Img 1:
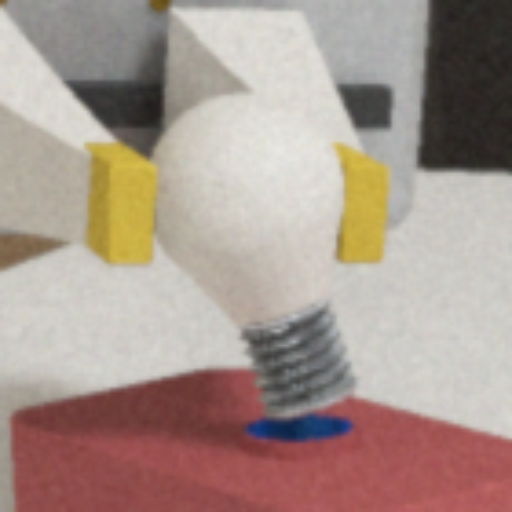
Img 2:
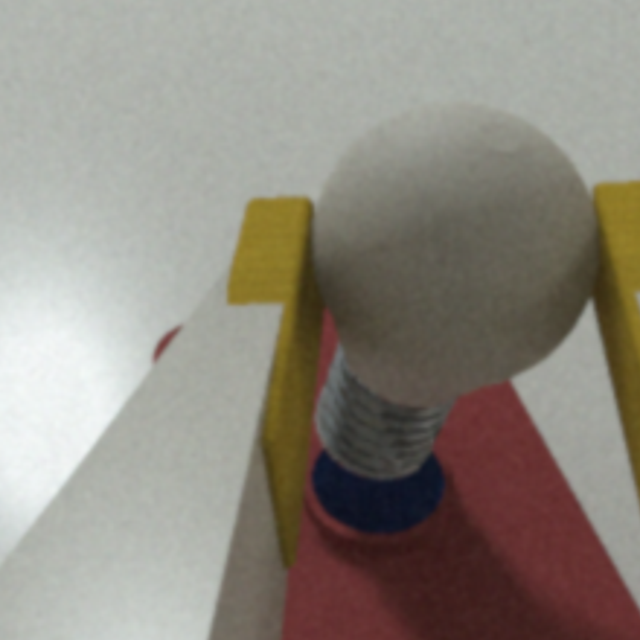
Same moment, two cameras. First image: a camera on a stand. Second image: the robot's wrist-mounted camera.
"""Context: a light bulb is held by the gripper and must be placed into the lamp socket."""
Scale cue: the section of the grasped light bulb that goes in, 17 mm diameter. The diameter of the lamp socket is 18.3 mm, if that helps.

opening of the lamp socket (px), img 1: [299, 427]
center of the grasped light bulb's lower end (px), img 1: [311, 402]
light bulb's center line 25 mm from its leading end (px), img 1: [266, 261]
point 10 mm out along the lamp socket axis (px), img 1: [297, 369]
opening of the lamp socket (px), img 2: [378, 477]
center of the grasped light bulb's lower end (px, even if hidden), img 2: [372, 428]
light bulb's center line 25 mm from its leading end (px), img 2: [423, 310]
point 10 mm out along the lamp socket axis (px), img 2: [379, 426]
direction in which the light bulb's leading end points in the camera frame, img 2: [-0.22, 0.77, 0.60]
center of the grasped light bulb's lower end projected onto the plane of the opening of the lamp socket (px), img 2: [371, 455]
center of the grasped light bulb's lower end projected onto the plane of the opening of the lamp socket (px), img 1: [312, 432]

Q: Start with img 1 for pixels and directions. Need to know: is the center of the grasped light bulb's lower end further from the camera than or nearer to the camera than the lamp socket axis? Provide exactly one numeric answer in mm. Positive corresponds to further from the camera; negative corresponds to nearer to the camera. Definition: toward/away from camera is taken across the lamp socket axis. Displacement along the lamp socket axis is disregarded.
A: -3.3

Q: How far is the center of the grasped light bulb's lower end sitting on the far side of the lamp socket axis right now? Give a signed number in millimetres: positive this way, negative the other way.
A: -3.3

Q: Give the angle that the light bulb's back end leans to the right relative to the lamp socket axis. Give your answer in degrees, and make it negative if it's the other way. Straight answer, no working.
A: -15

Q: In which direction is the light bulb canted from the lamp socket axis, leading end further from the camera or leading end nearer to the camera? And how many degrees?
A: 1 degree nearer

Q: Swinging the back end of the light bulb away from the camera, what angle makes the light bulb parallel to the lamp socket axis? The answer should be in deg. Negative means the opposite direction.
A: -1

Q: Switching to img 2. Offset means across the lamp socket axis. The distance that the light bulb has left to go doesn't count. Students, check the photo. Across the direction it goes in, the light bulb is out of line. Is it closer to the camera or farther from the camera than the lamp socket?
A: Farther

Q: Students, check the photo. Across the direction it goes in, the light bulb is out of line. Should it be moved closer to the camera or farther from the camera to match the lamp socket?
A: Closer

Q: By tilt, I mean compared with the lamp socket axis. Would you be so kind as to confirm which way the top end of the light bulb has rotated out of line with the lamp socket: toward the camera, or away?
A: Toward

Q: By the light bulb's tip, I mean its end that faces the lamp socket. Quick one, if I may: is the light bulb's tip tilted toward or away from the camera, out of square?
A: Away

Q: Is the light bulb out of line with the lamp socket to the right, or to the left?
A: left

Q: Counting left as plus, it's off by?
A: 0.9 mm
